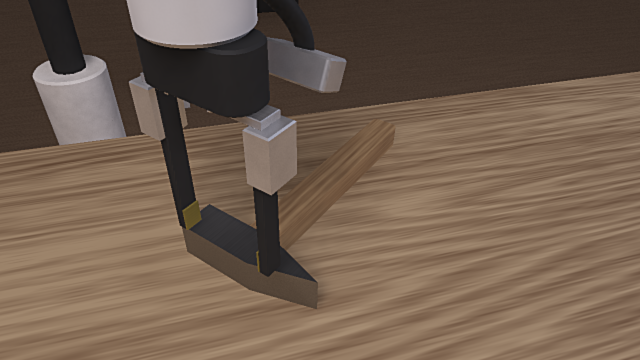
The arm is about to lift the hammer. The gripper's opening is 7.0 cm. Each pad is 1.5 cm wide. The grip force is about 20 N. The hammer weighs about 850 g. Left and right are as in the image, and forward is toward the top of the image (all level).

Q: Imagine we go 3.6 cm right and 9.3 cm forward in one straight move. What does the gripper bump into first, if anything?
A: Nothing
